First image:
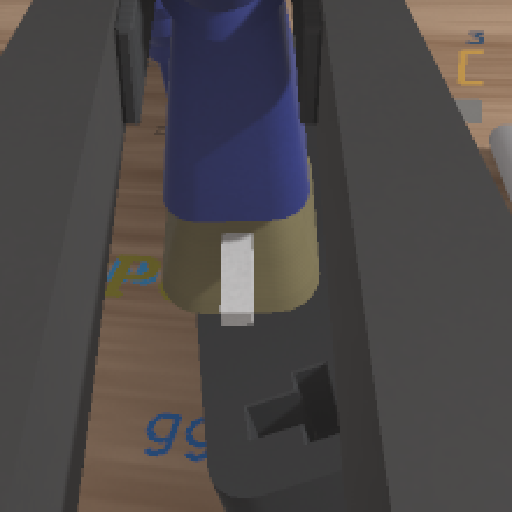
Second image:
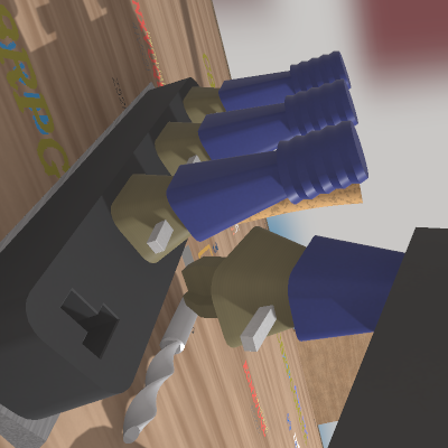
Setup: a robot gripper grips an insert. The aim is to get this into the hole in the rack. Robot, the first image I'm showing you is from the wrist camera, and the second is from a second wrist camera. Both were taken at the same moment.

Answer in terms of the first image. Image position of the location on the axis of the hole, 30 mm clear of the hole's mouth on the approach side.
(236, 271)
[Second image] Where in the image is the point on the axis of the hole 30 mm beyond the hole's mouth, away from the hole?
(202, 282)
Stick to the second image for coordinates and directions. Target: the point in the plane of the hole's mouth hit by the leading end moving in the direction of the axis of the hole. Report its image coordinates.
(93, 313)
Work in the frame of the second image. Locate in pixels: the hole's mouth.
(89, 318)
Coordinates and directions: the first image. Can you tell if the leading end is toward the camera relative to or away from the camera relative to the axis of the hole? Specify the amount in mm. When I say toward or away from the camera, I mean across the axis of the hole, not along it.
away, 2.4 mm
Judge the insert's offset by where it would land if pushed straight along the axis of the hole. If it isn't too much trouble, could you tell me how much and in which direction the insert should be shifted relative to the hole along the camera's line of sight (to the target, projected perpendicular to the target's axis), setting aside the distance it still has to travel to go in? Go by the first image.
2.4 mm toward the camera
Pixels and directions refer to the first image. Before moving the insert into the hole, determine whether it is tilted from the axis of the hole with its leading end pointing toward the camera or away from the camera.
away
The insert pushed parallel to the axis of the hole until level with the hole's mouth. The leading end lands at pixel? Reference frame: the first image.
(289, 397)
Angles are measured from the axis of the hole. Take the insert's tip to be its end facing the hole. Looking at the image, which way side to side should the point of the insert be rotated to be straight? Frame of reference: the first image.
Right
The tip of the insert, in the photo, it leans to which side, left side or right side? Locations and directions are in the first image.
left
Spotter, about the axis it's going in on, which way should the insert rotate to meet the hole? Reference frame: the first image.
Counterclockwise
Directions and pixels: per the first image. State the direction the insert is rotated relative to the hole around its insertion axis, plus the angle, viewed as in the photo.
clockwise, 8°
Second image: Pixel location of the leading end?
(189, 282)
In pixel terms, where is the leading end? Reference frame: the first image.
(244, 280)
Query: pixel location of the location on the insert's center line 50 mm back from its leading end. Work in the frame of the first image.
(230, 44)
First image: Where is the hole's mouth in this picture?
(290, 408)
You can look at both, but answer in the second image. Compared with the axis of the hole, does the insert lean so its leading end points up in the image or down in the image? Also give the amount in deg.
up, 19°
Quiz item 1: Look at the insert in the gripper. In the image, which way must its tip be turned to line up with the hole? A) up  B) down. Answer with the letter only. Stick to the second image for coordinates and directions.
B
